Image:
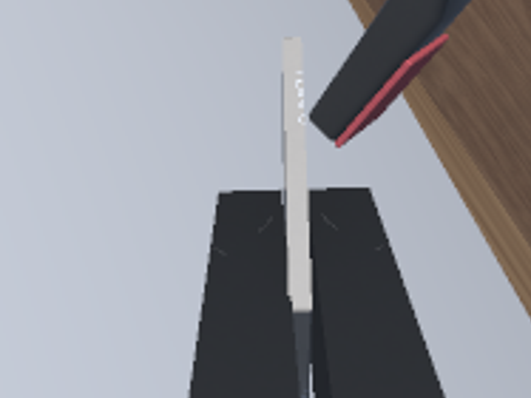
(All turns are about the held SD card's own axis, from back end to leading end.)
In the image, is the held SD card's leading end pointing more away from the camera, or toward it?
Away

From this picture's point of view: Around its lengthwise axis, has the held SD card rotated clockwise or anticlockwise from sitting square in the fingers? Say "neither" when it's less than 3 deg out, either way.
neither
